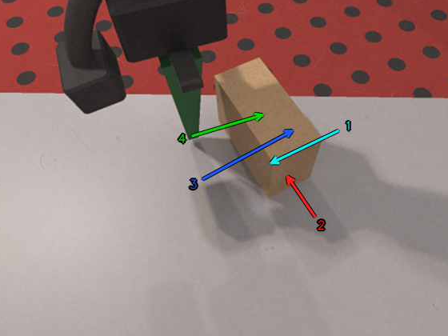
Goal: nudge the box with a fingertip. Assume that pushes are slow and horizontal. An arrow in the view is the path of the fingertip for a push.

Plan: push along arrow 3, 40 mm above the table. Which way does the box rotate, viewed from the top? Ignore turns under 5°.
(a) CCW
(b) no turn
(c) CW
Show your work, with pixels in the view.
The push goes from [203, 179] to [291, 130].
In the view, it goes mostly right.
The center of mass is at [264, 128]. Projected to the push's height, it's at [264, 120].
The push's line passes below the center of mass.
Pushing right, below the center of mass, turns it counterclockwise.
Answer: a
